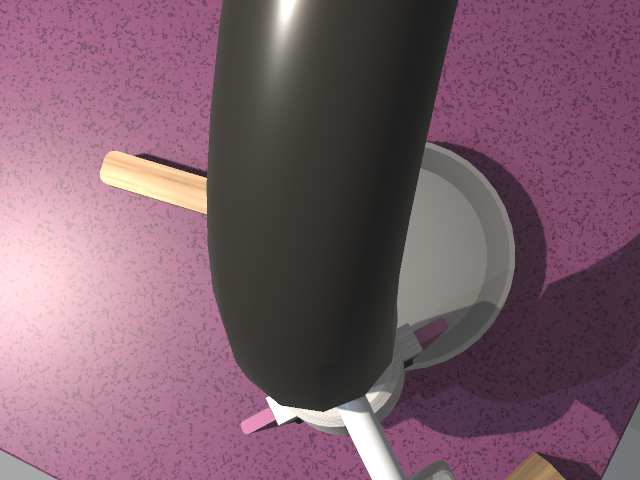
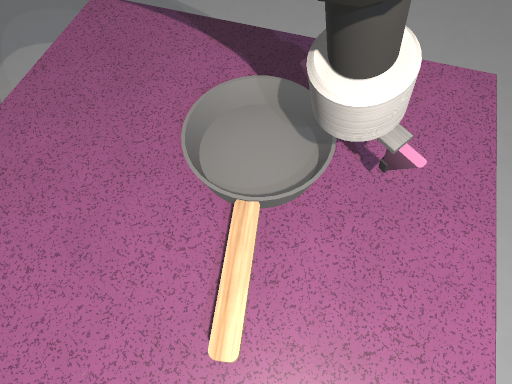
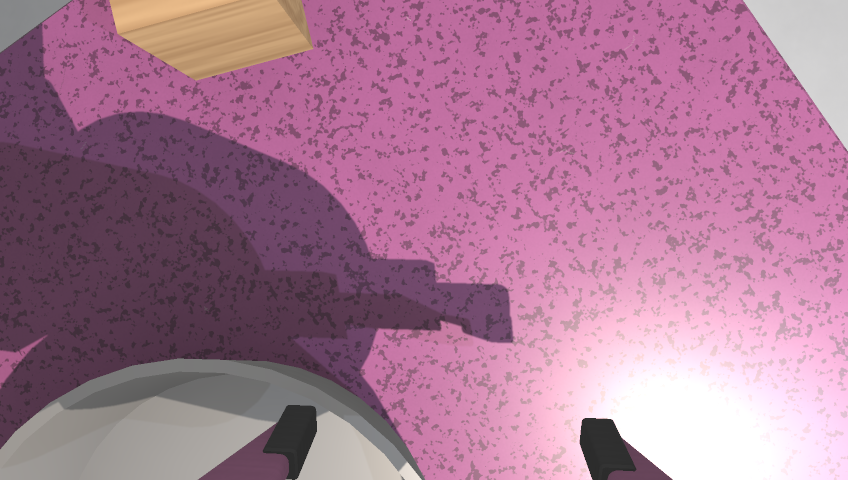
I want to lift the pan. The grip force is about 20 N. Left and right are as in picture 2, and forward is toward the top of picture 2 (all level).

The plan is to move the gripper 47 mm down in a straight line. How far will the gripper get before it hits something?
About 7 mm
